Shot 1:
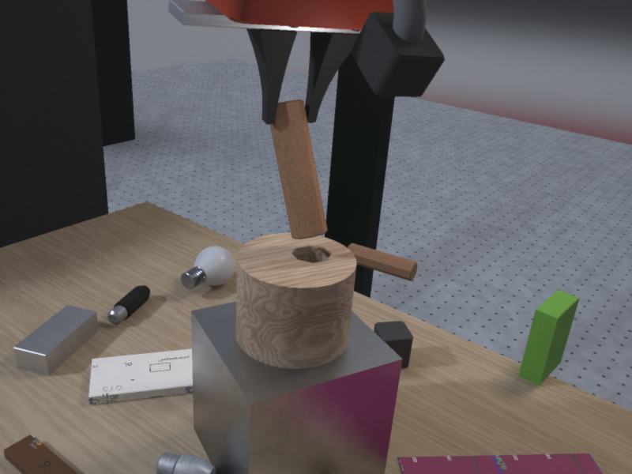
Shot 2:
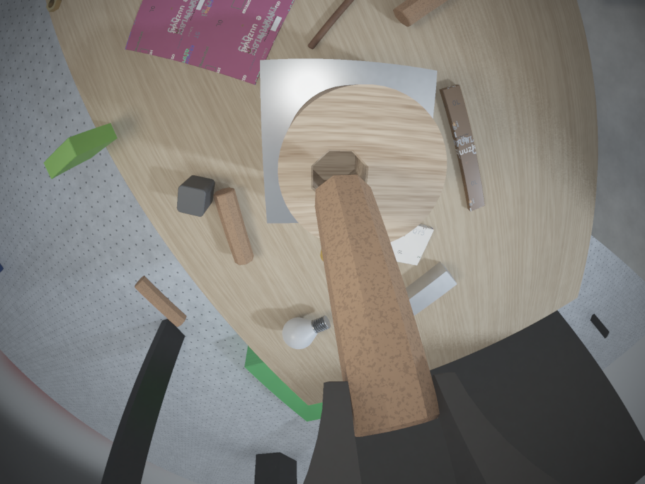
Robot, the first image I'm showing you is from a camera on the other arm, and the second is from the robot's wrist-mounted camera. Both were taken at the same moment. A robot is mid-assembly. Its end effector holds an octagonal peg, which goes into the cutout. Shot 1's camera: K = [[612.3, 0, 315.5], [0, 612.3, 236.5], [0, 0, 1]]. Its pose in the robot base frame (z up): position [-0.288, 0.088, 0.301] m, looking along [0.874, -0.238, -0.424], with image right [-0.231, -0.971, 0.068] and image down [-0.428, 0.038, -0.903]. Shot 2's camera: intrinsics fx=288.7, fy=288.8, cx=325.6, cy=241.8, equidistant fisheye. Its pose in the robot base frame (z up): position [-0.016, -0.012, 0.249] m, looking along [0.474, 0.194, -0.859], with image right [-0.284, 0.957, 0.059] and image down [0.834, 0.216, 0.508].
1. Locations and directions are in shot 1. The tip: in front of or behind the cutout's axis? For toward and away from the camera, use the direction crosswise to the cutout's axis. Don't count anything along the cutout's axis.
behind
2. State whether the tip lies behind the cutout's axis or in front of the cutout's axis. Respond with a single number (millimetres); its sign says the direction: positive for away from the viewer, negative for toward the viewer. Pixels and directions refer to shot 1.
2.9
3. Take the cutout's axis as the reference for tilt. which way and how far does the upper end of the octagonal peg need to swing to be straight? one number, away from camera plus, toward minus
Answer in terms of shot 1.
-15.8°
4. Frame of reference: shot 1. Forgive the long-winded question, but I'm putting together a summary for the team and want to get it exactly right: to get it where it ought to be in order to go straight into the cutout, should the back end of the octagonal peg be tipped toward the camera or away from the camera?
Toward
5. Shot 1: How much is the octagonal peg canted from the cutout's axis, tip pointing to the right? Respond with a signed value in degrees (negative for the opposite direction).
14.7
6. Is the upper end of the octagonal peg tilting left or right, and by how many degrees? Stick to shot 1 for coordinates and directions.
Left, 14.7 degrees
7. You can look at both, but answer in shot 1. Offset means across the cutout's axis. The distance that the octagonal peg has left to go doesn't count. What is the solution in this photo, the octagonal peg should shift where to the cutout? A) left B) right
B
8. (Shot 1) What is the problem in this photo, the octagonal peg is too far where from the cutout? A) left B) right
A
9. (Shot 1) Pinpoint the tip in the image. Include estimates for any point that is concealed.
[309, 235]
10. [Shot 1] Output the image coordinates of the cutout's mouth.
[311, 253]
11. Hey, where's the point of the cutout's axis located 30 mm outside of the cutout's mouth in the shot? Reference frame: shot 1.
[315, 204]
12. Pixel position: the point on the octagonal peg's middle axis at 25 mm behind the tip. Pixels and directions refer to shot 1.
[301, 191]
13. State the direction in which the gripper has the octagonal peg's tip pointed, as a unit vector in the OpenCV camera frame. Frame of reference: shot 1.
[0.18, 0.97, 0.16]
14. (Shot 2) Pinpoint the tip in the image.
[342, 195]
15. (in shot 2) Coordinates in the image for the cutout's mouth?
[339, 177]
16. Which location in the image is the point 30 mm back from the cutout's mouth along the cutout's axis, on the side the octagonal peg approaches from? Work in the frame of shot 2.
[350, 209]
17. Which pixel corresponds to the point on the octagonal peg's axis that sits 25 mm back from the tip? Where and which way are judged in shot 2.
[356, 252]
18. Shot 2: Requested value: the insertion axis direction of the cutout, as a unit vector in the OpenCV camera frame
[-0.06, -0.51, 0.86]
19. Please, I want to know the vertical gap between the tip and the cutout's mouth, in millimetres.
9.9
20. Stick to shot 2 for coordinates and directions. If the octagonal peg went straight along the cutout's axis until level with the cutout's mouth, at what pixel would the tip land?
[339, 185]
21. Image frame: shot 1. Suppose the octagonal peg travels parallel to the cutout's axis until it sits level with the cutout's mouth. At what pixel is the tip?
[308, 250]
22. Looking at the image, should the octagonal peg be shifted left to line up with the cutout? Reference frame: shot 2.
No
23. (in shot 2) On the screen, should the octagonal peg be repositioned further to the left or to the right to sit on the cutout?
It should be repositioned further to the right.
